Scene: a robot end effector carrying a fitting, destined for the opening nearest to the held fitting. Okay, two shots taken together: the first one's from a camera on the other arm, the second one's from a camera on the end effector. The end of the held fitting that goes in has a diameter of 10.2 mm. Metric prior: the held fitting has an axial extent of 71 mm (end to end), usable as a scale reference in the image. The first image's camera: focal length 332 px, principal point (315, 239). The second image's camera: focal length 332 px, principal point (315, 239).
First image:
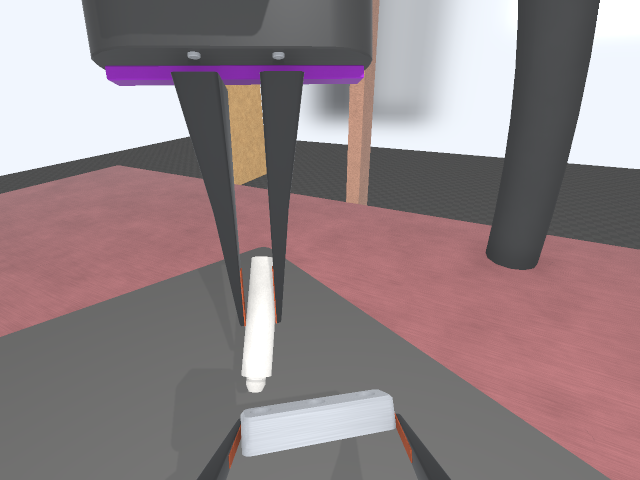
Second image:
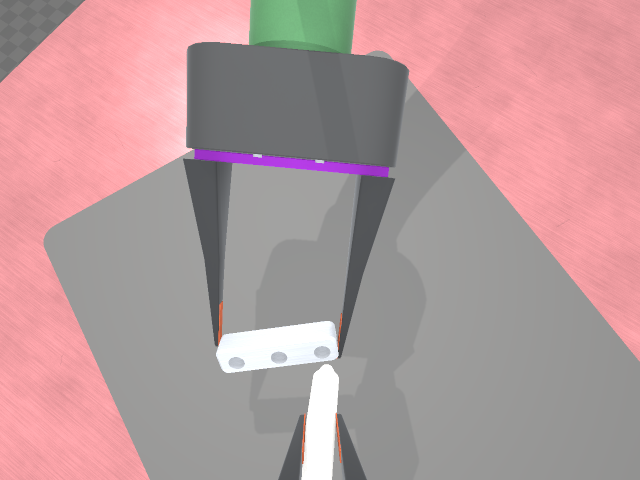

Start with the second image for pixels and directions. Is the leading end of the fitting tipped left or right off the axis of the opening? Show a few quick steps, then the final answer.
Leading end at (327, 368)
50 mm back along its center line: (318, 447)
If it were straight, that would be at (331, 447)
The difference has a component of 12.9 px left
At about 2.0 px/mm, that's 12.9 / 2.0 = 6.4 mm
Its back end leans asin(6.4 / 50) = 7° that way, so its leading end points right
Answer: right
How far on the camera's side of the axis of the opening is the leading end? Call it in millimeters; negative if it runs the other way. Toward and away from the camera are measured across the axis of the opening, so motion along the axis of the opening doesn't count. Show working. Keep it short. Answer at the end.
The second image: leading end at (327, 368), opening at (322, 352)
The first image: leading end at (255, 391), opening at (260, 410)
Let g be the gap along the axis, d the offset away from the second image's camera, and s the offset to the right in the second image
s ≈ 2.8 mm
In the second image it looks 9.6 mm out along the axis: 0.71 g + 0.7 d - 0.01 s = 9.6
In the first image it looks 9.5 mm out along the axis: 0.97 g + 0.22 d + 0.01 s = 9.5
Solving: g = 8.6 mm, d = 5.0 mm
Answer: -5.0
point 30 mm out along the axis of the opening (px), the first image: (258, 349)
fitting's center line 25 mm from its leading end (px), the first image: (259, 341)
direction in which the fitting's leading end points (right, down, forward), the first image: [-0.04, 0.97, -0.25]
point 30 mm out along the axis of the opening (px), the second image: (323, 392)
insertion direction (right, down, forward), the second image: [-0.01, -0.45, 0.89]
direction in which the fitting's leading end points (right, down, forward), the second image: [0.12, -0.45, 0.88]
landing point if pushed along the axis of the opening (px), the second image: (326, 357)
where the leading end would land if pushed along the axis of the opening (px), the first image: (255, 408)
